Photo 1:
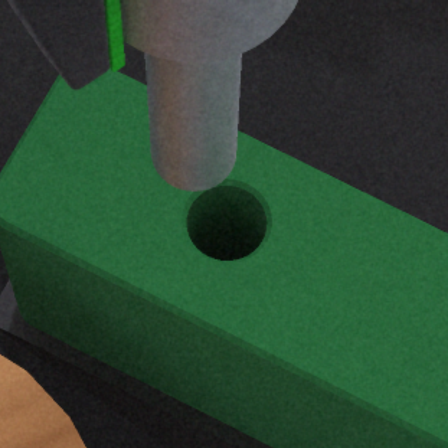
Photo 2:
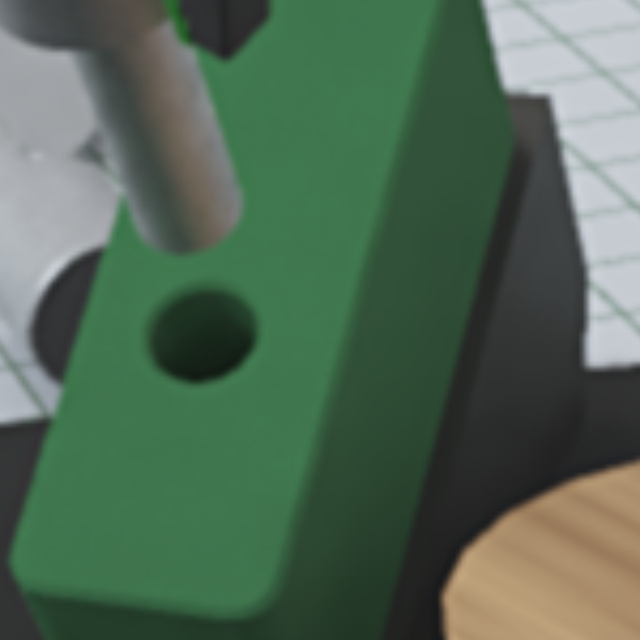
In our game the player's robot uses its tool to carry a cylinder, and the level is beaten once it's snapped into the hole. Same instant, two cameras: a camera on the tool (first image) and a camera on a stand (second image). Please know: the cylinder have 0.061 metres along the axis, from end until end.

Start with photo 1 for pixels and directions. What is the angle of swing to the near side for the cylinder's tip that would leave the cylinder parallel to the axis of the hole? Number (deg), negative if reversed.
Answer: 0

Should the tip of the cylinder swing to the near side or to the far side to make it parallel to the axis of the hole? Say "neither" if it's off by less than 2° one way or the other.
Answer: neither

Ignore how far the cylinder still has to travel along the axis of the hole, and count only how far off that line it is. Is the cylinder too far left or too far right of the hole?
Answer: left

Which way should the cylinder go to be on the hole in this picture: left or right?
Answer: right

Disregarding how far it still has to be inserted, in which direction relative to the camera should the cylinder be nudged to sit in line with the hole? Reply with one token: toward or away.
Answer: away
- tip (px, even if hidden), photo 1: [193, 156]
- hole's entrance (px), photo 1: [226, 221]
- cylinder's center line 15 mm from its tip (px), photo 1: [193, 85]
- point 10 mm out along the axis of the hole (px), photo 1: [228, 184]
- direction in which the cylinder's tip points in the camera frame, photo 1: [-0.04, 0.21, 0.98]
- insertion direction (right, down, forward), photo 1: [-0.04, 0.21, 0.98]
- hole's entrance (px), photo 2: [202, 332]
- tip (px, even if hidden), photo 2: [190, 216]
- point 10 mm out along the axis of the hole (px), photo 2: [179, 270]
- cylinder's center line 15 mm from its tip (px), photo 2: [153, 110]
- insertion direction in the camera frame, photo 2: [0.29, 0.44, 0.85]
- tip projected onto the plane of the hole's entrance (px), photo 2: [242, 359]
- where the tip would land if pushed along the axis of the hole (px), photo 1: [194, 241]

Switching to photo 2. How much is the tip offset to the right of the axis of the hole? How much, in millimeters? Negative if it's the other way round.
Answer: 2.4

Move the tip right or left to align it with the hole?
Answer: left

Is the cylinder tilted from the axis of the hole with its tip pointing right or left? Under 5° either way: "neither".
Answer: neither
